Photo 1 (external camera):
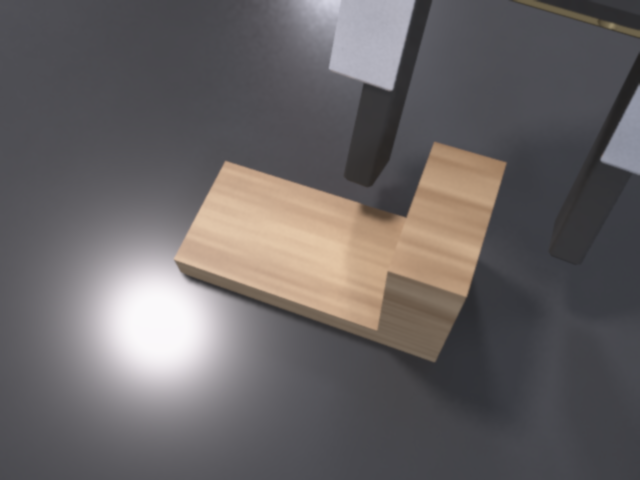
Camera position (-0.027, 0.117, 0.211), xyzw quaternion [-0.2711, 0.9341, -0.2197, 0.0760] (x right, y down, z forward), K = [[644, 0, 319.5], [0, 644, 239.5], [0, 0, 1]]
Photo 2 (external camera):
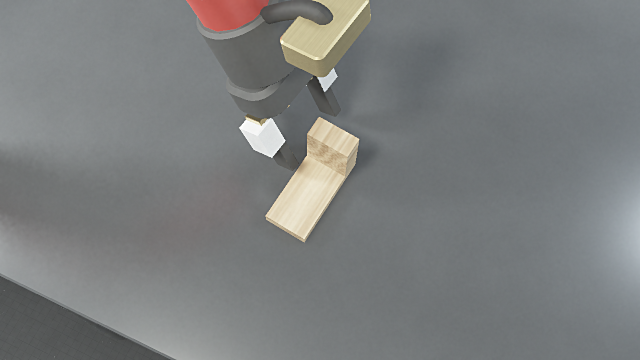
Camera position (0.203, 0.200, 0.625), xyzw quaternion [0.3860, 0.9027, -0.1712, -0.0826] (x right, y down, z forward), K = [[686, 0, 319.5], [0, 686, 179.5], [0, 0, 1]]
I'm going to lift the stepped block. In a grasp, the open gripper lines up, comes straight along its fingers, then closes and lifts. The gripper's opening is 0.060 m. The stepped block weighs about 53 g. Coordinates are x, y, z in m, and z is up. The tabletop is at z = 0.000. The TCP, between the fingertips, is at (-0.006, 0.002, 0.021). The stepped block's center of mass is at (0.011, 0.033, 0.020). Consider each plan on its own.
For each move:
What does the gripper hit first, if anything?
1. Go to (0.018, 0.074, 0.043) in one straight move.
The stepped block
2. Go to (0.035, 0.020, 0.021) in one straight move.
The stepped block
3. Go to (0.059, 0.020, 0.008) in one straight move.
The stepped block
